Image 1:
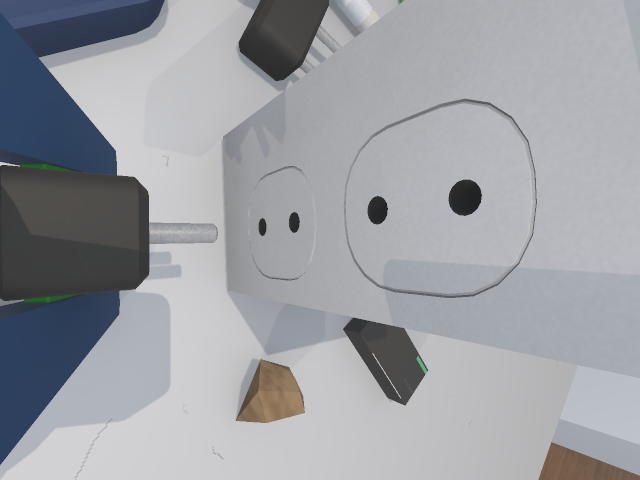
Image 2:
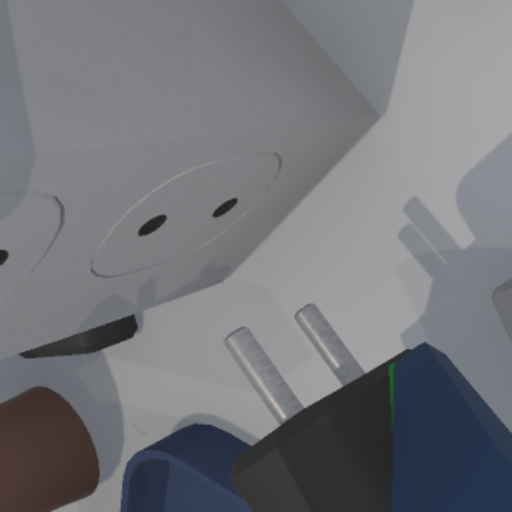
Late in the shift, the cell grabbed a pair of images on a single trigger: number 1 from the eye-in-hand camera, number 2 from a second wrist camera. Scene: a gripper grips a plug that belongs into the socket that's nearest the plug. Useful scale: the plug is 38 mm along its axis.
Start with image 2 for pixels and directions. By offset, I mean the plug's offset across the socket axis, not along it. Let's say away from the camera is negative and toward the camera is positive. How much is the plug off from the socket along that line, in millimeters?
+3.0 mm

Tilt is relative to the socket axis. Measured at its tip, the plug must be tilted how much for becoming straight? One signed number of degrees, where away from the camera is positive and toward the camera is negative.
-2°

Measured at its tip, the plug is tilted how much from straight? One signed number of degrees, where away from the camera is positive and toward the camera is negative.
+2°

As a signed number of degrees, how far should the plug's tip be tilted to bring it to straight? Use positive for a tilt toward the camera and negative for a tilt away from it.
+2°

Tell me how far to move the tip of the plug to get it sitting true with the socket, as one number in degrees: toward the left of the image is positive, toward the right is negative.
2°
